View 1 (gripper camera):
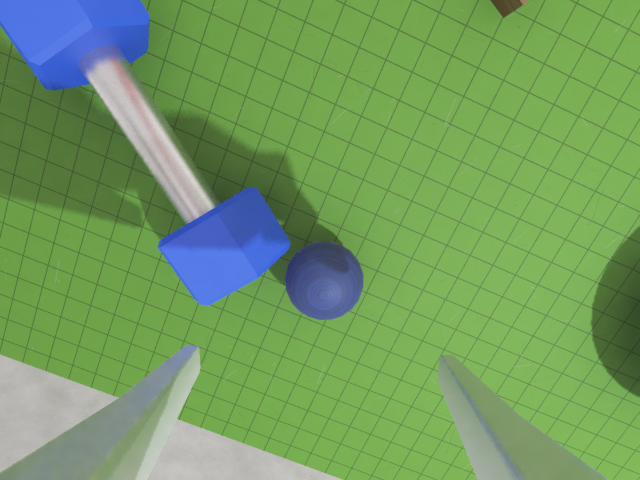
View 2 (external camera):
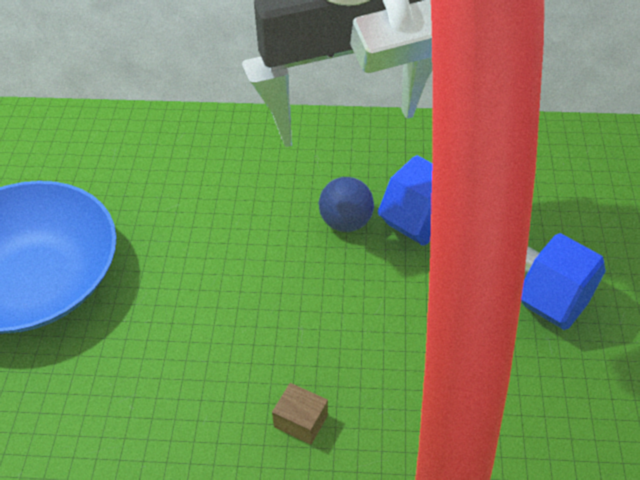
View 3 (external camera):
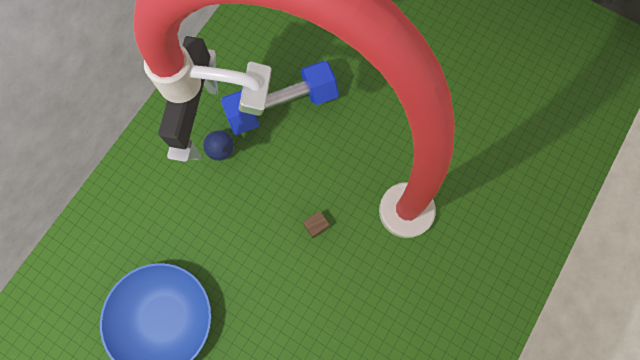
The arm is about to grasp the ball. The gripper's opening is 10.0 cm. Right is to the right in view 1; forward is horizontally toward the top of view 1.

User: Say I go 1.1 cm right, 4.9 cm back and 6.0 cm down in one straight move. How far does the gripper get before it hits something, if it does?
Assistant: All the way
